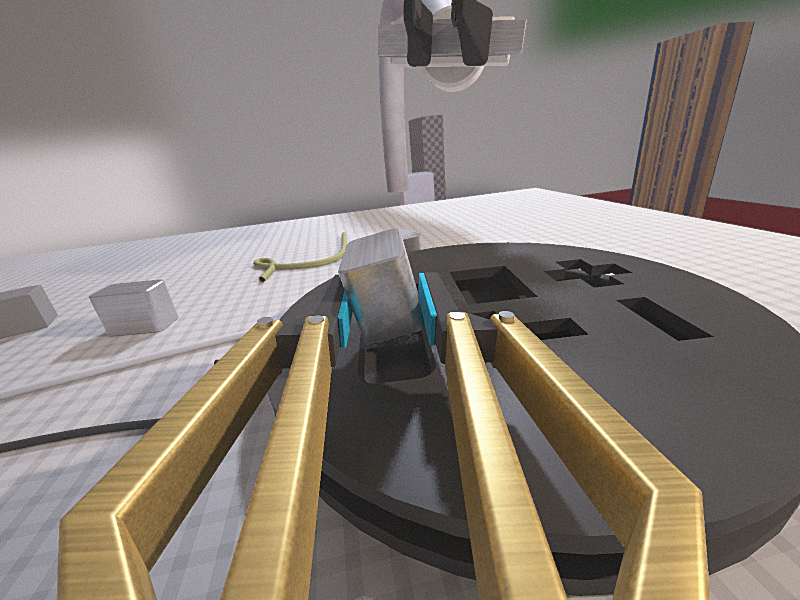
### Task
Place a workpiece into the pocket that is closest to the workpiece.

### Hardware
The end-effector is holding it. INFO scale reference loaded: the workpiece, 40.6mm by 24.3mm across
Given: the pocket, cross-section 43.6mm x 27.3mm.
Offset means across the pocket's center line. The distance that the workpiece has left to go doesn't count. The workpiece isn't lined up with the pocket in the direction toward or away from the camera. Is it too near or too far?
Too far
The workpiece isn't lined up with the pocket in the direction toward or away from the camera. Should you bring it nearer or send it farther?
Nearer
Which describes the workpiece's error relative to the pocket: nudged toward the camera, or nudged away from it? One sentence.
It's nudged away from the camera.
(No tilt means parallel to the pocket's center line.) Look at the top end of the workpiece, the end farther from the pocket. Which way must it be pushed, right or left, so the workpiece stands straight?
Right
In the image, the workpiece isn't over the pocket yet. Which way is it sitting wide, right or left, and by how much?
Right, 1.1 mm
